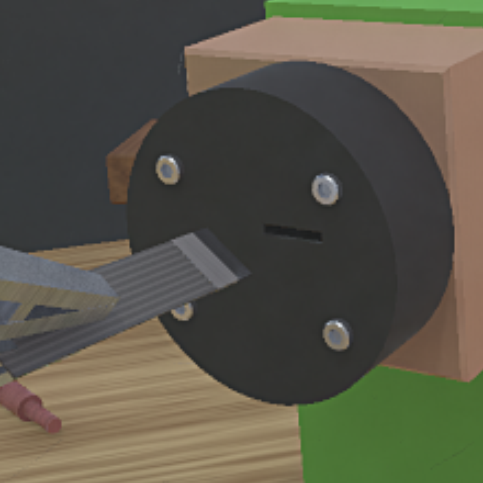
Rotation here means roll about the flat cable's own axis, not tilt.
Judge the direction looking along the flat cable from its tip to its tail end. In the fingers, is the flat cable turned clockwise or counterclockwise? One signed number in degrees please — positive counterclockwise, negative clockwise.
+1

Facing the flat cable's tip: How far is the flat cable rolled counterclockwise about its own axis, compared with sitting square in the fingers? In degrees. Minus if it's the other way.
+1
